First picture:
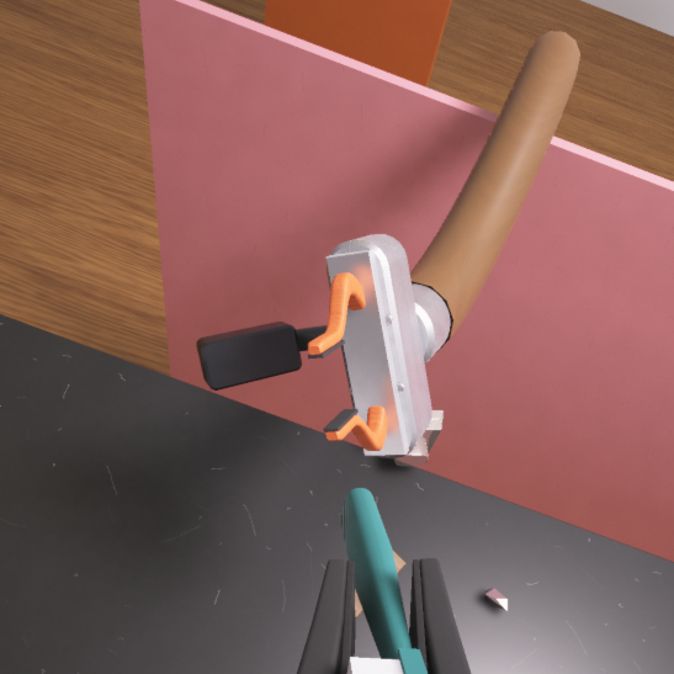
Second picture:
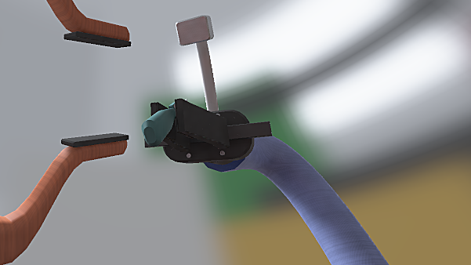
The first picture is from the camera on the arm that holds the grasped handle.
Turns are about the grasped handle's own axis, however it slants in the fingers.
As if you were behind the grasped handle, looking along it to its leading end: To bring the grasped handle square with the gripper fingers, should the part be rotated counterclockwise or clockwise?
Counterclockwise
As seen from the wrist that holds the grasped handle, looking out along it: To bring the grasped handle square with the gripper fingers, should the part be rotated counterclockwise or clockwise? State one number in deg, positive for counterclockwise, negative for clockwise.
10.1
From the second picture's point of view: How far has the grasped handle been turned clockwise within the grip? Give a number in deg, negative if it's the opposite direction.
-10.1
